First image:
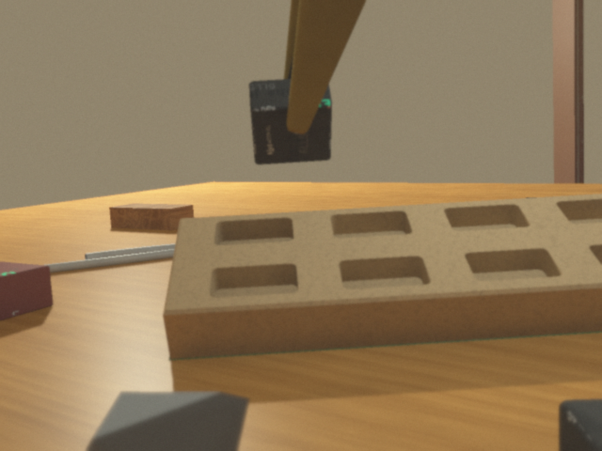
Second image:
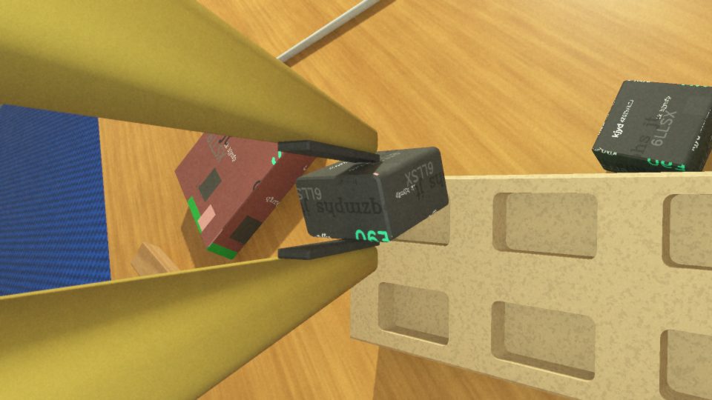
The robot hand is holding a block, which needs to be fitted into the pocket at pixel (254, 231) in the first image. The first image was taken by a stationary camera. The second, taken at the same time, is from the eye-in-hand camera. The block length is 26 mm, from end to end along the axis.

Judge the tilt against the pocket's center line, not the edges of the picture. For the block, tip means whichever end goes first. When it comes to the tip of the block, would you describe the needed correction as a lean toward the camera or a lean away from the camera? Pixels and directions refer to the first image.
Toward

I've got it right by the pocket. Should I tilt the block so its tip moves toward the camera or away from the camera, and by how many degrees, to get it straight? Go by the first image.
Tip toward the camera, 18°

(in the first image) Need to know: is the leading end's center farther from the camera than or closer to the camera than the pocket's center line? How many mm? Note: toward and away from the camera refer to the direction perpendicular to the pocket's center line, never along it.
12 mm farther

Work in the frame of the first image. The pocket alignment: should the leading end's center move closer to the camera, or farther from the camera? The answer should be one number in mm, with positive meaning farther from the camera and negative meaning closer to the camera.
-12

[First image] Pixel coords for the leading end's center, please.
(291, 148)

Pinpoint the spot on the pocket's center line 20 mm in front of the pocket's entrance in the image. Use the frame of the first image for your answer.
(250, 182)

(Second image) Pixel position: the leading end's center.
(402, 177)

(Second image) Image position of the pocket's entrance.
(412, 217)

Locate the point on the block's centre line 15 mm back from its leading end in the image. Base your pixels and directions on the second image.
(367, 194)

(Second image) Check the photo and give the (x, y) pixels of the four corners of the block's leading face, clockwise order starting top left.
(360, 154), (438, 147), (448, 203), (370, 203)

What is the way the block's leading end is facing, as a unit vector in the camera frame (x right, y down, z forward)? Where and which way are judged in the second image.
[0.64, -0.31, 0.70]

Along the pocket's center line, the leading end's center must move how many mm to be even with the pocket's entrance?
27 mm

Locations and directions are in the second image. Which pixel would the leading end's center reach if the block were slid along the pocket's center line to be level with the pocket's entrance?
(453, 180)

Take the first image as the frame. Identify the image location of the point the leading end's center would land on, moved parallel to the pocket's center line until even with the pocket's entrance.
(294, 212)

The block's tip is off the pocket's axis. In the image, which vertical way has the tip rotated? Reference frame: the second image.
Up

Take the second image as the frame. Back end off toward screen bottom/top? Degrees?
Toward screen bottom, 18°
